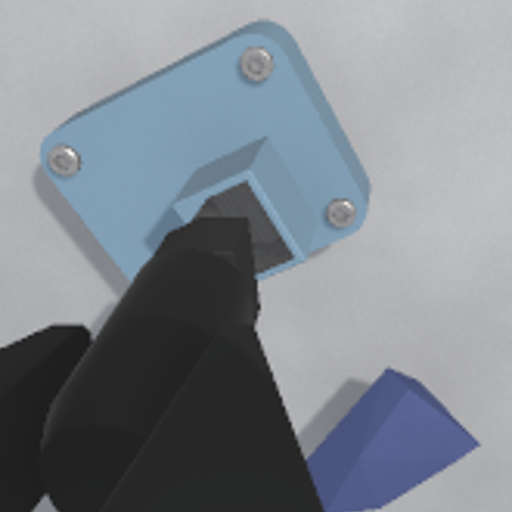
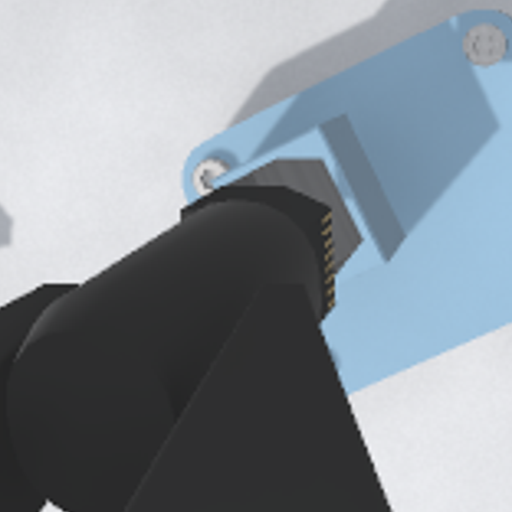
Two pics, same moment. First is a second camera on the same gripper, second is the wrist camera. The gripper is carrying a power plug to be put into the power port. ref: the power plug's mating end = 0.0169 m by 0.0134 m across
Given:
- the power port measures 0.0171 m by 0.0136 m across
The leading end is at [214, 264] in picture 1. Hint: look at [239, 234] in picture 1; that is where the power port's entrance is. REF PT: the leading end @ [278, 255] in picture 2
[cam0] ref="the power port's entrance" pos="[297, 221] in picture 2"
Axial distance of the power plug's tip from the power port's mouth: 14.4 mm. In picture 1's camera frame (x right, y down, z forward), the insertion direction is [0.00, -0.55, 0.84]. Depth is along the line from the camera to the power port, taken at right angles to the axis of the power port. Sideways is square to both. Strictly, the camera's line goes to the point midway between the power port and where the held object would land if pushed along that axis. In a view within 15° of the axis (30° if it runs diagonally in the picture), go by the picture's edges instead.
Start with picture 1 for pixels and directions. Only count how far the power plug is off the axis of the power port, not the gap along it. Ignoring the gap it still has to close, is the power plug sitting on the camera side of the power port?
Yes
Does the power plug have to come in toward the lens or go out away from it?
out
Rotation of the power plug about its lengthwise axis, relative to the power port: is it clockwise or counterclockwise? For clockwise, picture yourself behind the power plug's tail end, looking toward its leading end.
Clockwise
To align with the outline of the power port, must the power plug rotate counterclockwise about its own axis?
Yes
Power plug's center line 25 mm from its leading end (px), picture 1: [177, 343]
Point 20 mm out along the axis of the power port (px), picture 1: [213, 289]
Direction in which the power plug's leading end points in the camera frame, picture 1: [-0.03, -0.52, 0.86]
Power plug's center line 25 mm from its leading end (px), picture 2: [209, 317]
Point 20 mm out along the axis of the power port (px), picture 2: [257, 252]
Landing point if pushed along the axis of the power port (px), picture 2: [305, 232]
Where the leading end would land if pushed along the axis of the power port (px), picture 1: [233, 227]
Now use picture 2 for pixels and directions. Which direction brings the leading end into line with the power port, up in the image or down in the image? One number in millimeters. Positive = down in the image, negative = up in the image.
-1.5
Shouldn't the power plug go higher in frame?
Yes
